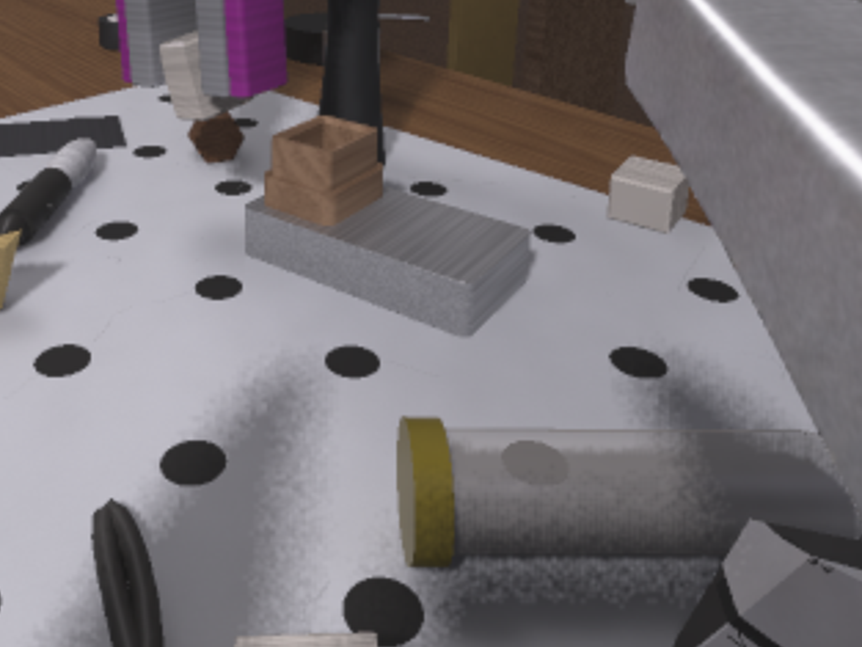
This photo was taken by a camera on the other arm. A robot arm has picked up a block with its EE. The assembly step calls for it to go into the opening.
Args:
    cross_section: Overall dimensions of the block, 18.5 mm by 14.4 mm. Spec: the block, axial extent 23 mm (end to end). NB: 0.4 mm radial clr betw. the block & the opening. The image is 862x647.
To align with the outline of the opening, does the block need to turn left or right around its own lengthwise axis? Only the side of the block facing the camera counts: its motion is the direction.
right
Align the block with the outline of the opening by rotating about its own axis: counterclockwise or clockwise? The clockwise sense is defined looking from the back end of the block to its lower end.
counterclockwise
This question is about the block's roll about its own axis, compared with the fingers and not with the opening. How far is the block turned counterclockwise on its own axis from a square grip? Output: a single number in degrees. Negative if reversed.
-13
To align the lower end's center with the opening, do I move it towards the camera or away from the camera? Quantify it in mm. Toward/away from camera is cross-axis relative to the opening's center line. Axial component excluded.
Hard to tell from this view: probably between 18.0 mm towards and 8.0 mm towards. I'd look again from closer, or from another side.
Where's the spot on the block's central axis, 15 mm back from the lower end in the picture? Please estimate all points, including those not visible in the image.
(202, 61)
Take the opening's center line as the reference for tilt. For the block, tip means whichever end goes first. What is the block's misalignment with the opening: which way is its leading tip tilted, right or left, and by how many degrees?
Right, 15 degrees
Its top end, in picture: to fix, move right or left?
right
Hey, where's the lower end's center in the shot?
(216, 110)
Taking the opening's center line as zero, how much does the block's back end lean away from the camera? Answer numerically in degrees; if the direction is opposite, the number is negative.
+5
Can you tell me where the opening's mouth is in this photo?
(325, 132)
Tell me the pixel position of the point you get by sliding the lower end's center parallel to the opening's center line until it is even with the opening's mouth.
(216, 119)
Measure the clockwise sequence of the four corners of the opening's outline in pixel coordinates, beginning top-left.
(283, 135), (323, 118), (367, 129), (327, 148)
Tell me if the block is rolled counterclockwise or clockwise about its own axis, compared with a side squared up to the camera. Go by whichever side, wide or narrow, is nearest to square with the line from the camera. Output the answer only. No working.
counterclockwise
